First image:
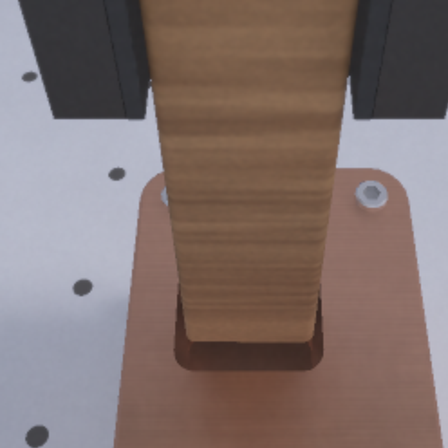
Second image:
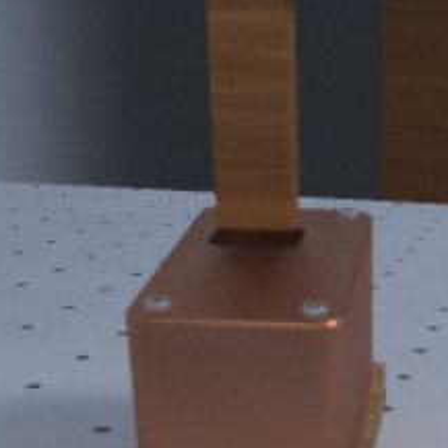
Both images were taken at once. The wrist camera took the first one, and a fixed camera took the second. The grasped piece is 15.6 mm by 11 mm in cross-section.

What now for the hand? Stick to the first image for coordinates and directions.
It's lined up and straight, so guide it straight in.

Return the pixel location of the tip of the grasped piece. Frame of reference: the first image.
(250, 299)

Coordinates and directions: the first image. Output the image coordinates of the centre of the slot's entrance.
(249, 316)

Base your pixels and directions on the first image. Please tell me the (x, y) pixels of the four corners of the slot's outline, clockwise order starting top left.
(179, 265), (319, 265), (325, 371), (172, 371)

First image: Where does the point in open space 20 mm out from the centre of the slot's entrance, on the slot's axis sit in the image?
(247, 239)

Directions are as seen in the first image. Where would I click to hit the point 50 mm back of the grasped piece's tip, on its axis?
(249, 30)

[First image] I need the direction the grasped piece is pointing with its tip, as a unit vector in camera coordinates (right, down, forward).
[0.00, 0.66, 0.75]

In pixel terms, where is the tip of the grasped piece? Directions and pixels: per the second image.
(258, 221)

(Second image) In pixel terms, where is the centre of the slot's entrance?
(257, 236)

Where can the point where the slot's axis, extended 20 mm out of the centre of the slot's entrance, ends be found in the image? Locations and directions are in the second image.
(253, 141)

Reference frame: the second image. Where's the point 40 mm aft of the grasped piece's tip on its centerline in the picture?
(251, 23)

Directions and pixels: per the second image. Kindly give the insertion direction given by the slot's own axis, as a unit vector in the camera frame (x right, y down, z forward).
[-0.04, 0.91, 0.41]

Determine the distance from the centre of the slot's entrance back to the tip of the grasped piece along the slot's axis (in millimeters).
2.9 mm

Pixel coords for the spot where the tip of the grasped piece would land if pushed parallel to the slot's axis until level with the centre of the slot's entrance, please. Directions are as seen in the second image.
(259, 235)

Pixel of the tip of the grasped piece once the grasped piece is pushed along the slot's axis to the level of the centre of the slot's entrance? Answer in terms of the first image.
(250, 309)

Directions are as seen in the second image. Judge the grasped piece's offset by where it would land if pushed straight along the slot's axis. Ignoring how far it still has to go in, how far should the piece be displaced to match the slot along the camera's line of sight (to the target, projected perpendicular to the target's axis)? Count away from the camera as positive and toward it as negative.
-0.9 mm

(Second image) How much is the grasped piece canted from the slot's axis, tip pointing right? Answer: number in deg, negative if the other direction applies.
-0.3
